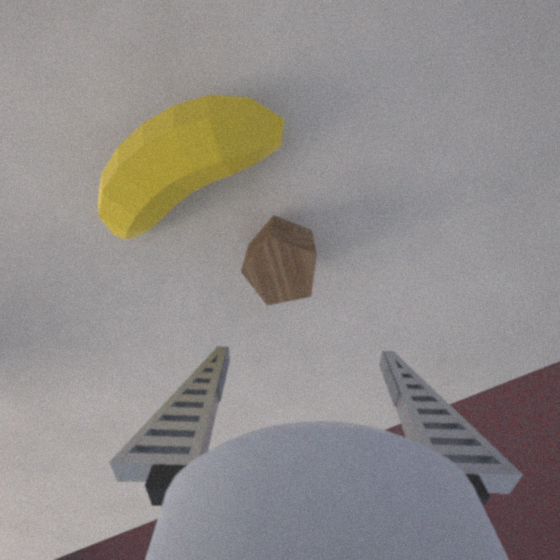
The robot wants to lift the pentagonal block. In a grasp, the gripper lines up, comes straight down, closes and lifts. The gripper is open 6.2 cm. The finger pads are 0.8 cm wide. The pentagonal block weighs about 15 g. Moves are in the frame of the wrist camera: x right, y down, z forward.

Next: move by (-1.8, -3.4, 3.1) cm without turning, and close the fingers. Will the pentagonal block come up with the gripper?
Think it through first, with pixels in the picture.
Open fingertips: (204, 273) and (325, 276)
Their height above the table: 1.7 cm
Way in: clear.
The fingers overlap it by 1.5 cm from their tips.
Width at the pads: 2.8 cm
Once gripped, the pads press on it about 20° from head-on.
Weight: about 15 g
Center of mass: (281, 259), 0.9 cm horizontally from the middle of where it's gripped
The pads can hold that.
Answer: Yes.
